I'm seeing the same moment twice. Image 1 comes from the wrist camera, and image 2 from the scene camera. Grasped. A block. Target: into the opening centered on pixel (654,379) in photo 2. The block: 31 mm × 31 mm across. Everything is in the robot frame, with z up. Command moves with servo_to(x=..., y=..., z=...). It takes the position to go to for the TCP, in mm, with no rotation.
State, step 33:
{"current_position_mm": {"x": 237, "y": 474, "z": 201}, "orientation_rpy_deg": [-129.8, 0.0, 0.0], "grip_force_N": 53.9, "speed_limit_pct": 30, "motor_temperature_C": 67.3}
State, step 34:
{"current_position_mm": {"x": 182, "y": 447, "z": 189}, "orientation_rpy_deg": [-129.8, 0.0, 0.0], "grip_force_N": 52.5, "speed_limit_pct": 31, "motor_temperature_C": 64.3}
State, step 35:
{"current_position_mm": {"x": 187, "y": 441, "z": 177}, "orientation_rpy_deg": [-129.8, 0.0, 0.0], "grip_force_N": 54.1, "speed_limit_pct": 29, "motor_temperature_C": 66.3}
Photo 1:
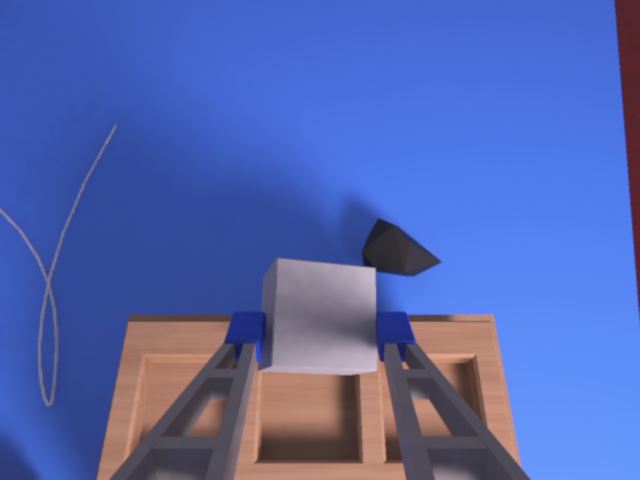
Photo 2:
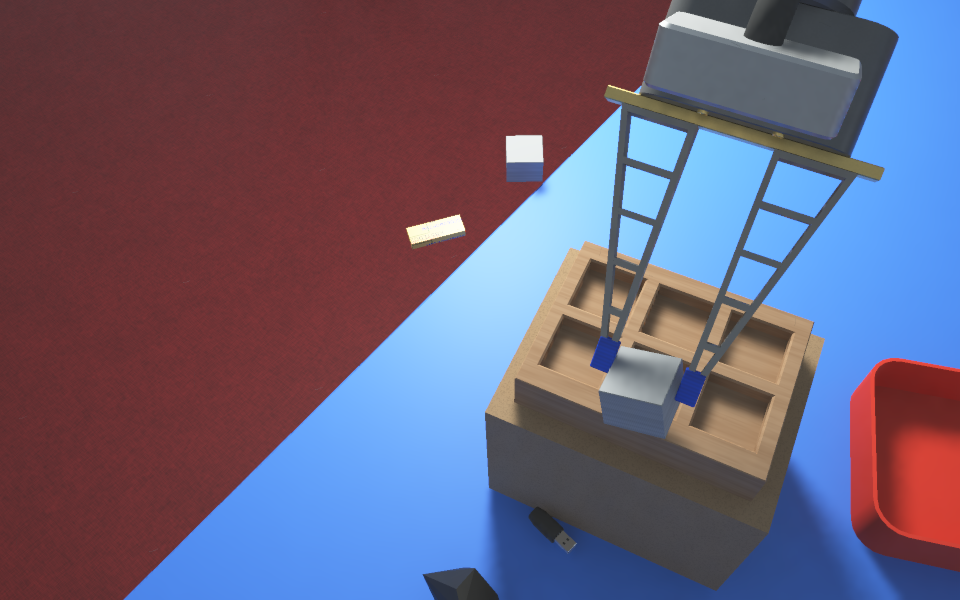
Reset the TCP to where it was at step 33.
servo_to(x=237, y=474, z=201)
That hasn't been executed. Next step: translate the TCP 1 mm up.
servo_to(x=187, y=441, z=178)
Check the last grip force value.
54.1 N
